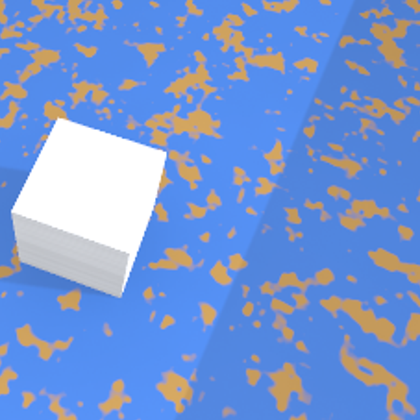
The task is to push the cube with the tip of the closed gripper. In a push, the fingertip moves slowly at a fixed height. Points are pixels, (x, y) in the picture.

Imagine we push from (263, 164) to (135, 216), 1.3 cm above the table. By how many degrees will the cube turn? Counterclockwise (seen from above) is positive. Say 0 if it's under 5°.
0
